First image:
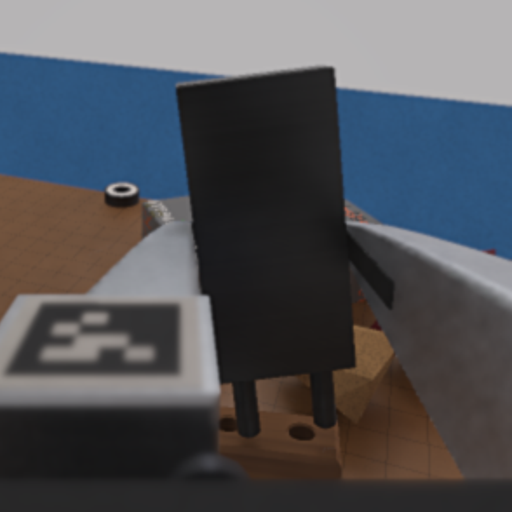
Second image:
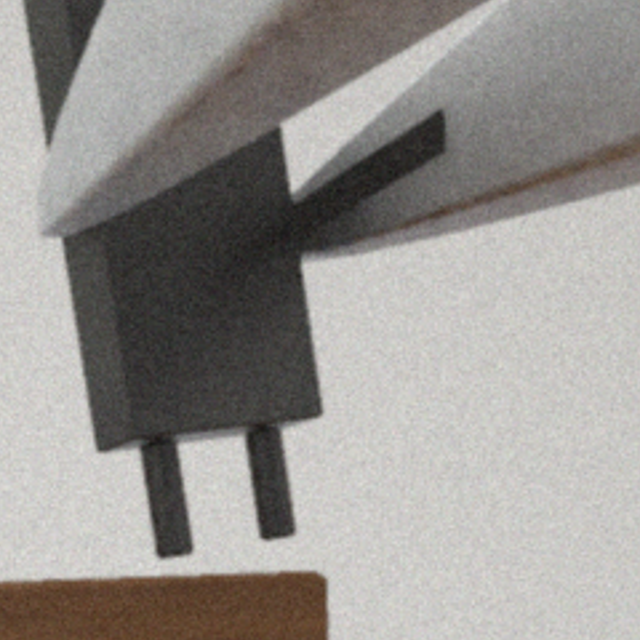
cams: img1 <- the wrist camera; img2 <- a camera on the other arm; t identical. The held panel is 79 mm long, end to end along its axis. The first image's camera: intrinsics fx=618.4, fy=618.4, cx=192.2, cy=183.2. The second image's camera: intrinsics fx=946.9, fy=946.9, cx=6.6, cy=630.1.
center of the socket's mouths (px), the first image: (264, 427)
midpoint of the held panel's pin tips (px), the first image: (287, 428)
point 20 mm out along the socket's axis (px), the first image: (268, 349)
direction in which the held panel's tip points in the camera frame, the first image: [0.12, 0.97, 0.22]
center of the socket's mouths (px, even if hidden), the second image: (181, 577)
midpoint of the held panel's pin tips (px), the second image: (228, 548)
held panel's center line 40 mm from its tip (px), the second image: (183, 257)
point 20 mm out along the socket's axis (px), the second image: (175, 436)
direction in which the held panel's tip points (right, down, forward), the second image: [0.17, 0.98, 0.06]
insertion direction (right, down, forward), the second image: [0.04, 1.00, 0.01]
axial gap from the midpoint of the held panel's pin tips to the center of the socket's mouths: 3.6 mm
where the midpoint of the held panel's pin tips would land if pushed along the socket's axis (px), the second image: (229, 574)
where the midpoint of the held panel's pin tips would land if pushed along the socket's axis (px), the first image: (286, 442)
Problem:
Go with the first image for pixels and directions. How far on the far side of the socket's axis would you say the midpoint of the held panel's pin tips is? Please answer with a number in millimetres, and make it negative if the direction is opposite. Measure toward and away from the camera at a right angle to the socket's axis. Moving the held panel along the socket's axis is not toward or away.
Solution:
-4.8
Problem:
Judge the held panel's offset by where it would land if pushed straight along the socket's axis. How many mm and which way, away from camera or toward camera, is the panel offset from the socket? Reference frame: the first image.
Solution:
4.8 mm toward the camera.
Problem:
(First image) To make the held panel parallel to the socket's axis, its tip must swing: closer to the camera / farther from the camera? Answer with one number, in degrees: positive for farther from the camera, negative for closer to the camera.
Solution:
-1
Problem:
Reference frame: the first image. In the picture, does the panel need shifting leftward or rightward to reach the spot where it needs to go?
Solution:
It needs shifting leftward.
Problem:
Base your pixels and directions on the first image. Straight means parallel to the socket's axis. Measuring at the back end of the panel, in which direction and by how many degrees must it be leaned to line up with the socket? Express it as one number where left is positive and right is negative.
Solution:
-8°
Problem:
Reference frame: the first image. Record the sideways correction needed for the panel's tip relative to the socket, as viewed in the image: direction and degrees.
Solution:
Left, 8°
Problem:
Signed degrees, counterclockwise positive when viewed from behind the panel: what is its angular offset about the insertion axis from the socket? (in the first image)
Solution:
+11
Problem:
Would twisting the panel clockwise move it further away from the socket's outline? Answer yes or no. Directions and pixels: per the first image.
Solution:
No
